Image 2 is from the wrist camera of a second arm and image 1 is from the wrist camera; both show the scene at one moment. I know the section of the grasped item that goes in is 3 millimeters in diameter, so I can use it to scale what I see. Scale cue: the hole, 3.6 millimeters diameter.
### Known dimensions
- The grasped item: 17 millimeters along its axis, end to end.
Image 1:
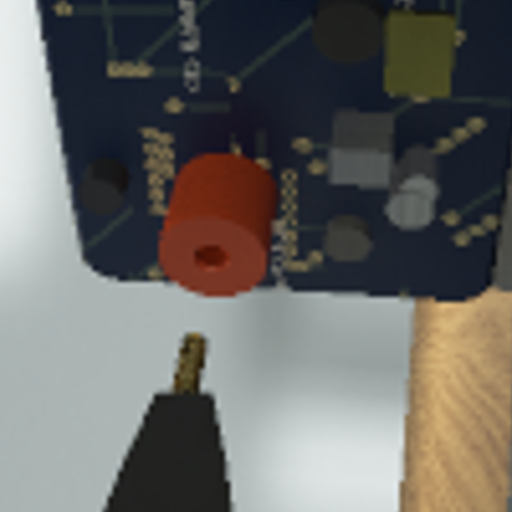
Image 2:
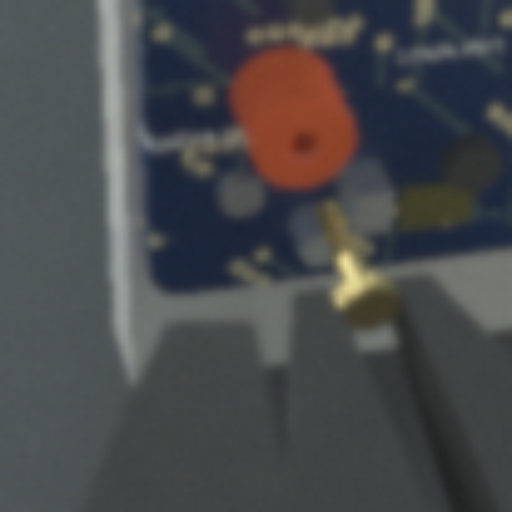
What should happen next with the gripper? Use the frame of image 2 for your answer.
It's lined up and straight, so guide it straight in.
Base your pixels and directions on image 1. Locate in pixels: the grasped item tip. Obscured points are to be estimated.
[195, 341]
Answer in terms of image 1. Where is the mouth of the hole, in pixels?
[212, 258]
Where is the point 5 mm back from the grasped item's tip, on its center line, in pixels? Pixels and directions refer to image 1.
[188, 375]
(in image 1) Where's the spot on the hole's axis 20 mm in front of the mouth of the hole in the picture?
[184, 390]
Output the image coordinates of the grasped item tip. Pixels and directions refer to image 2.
[328, 211]
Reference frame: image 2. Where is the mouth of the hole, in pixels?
[304, 146]
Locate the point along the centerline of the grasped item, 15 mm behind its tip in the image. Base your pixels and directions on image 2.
[363, 295]
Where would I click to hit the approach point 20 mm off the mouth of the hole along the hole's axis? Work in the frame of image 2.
[349, 252]
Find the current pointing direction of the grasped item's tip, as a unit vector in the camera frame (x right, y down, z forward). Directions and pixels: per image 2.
[-0.29, -0.71, 0.65]
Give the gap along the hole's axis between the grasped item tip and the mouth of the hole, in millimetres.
12 mm
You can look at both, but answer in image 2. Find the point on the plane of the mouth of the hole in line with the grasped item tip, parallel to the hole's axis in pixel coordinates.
[301, 146]
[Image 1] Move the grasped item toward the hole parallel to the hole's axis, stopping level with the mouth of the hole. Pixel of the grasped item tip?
[212, 261]
